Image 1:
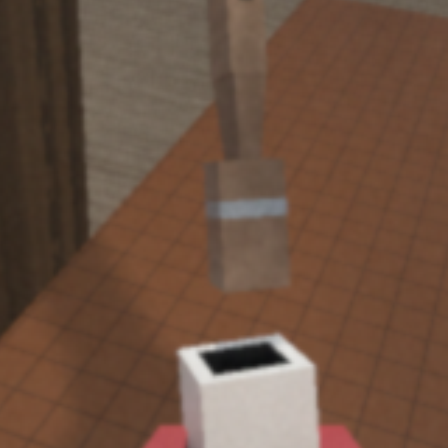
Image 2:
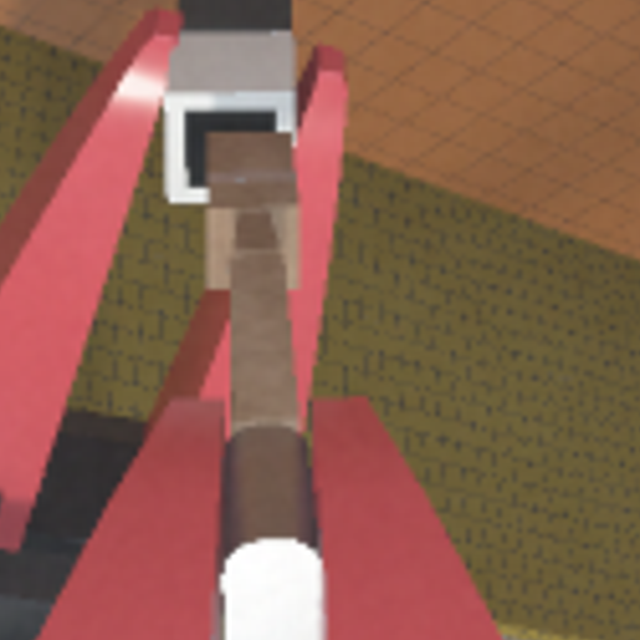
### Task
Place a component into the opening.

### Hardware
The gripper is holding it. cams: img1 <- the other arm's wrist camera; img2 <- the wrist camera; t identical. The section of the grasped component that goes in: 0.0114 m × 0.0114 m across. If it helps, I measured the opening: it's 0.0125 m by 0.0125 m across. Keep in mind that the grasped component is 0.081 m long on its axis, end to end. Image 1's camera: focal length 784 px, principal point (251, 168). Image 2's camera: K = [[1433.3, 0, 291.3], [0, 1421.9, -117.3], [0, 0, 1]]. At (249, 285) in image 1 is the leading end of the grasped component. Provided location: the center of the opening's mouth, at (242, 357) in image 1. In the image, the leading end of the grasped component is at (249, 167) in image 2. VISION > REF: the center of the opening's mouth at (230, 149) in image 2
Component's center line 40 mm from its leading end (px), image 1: (236, 55)
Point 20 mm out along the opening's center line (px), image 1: (234, 240)
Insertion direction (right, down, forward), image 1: [0.07, 0.99, 0.08]
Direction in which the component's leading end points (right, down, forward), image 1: [0.05, 1.00, 0.00]
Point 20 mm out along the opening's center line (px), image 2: (227, 227)
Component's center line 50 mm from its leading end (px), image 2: (261, 387)
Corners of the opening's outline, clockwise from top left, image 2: (186, 111), (273, 111), (273, 185), (188, 186)
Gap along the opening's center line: 11 mm
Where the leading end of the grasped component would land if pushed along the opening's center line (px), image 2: (250, 126)
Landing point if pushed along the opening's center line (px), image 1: (253, 348)

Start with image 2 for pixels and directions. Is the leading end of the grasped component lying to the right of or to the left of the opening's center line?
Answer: Right

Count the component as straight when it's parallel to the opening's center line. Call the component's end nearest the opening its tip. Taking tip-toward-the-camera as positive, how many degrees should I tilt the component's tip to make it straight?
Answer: 4.8 degrees

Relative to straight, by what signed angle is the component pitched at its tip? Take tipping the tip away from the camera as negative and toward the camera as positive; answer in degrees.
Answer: -4.8°

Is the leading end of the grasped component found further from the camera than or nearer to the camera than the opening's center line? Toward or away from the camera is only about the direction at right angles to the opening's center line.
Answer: Nearer

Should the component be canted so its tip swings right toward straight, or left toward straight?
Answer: Right

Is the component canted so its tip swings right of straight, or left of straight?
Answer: Left

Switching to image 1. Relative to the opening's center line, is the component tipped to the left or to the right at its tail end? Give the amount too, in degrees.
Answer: Right, 0.9°

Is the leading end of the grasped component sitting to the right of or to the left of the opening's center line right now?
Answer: Right
